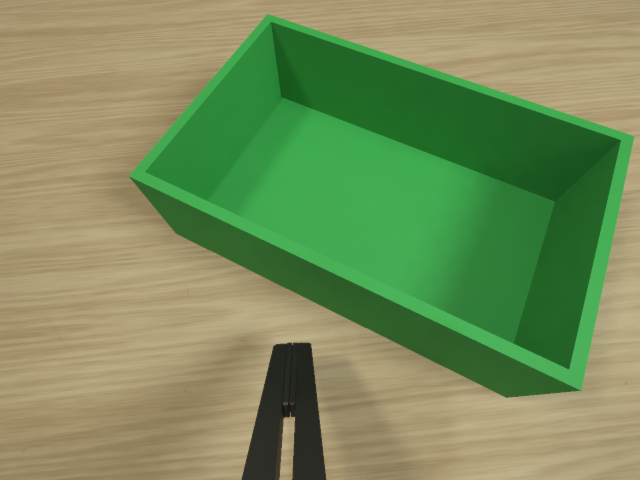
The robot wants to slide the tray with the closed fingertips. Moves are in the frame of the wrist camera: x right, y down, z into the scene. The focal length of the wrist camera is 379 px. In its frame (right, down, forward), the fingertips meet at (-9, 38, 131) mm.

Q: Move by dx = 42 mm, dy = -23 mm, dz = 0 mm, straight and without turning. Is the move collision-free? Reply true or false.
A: false

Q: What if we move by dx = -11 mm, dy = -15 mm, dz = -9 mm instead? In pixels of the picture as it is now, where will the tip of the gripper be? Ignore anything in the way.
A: (258, 308)

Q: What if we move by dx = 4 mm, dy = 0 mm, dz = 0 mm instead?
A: (305, 348)
